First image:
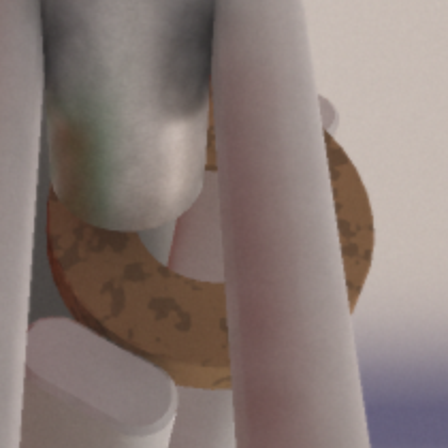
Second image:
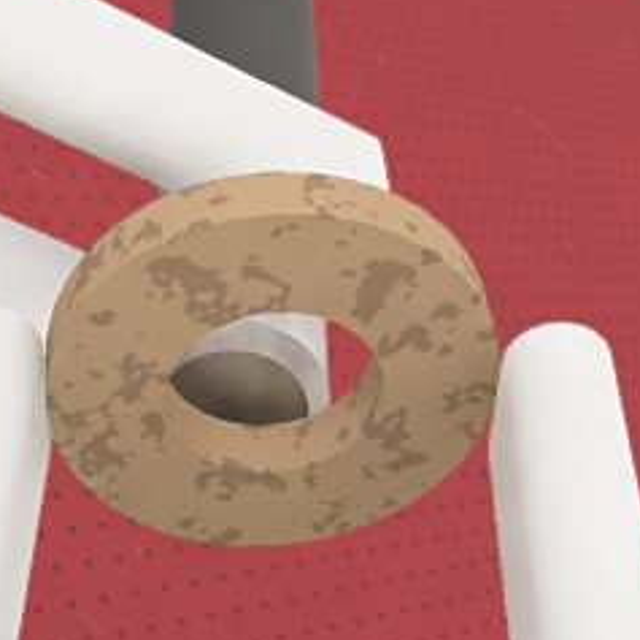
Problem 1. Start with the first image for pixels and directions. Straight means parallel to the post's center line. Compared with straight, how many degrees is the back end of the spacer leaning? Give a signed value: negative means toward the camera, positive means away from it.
+8°
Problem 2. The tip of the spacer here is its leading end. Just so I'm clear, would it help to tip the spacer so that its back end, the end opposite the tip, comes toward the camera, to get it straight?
Yes
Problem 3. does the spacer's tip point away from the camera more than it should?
no
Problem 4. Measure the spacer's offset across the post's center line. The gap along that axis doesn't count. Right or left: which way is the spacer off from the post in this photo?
It's off to the right.
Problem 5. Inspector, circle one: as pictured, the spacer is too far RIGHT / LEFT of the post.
Right
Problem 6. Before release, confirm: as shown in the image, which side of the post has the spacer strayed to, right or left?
Right
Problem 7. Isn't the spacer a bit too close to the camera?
Yes
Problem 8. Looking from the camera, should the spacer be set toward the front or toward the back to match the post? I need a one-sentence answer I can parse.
It should be set toward the back.
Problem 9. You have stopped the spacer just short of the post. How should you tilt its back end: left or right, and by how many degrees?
Right, 4°
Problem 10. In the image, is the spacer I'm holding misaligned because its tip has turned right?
Yes
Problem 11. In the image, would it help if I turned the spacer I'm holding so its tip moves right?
No
